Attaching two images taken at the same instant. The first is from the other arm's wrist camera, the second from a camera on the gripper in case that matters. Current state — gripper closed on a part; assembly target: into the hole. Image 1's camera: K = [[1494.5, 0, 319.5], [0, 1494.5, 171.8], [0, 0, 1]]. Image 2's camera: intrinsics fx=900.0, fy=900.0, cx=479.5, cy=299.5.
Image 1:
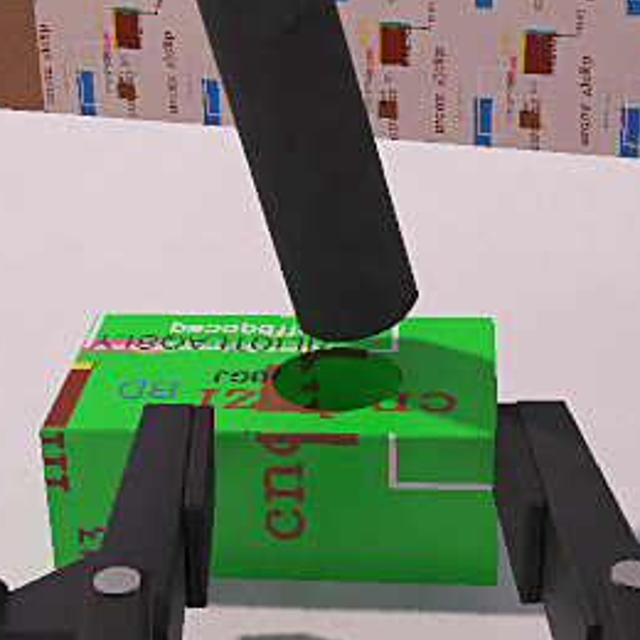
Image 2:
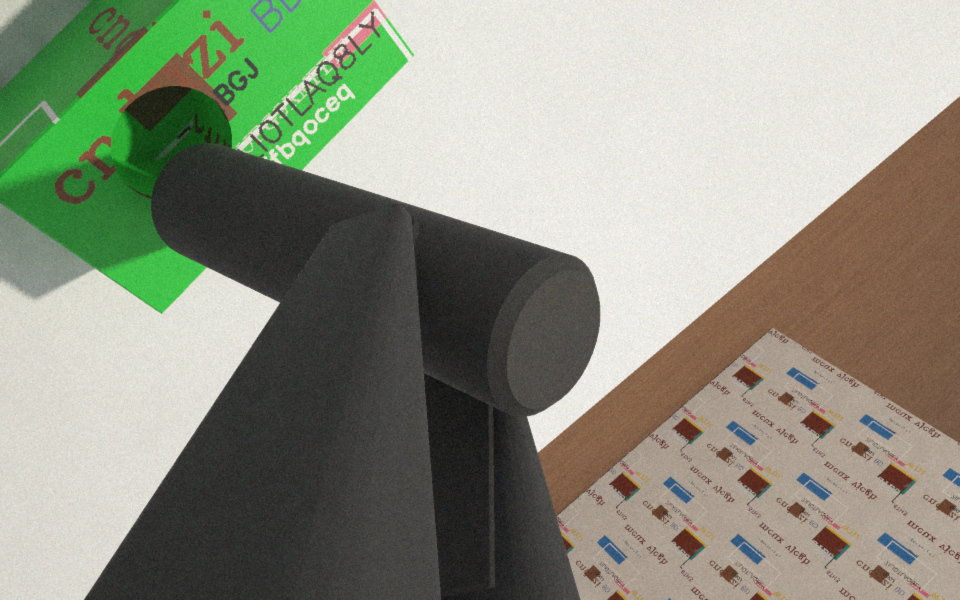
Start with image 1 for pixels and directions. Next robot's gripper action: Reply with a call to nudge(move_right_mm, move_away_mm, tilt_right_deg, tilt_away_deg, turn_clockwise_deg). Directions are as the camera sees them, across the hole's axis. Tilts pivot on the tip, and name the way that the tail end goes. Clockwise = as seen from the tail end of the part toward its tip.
nudge(-3.5, -5.5, 14, -2, 0)
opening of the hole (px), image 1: (337, 378)
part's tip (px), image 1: (360, 316)
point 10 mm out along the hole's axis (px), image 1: (335, 313)
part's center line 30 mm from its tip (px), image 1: (301, 119)
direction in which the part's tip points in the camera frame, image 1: [0.27, 0.91, 0.32]
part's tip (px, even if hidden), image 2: (201, 199)
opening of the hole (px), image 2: (173, 145)
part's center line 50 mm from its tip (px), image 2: (431, 291)
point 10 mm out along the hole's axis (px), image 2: (197, 169)
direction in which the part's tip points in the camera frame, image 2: [-0.72, -0.28, 0.64]
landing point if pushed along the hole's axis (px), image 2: (186, 183)
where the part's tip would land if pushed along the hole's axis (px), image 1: (361, 358)
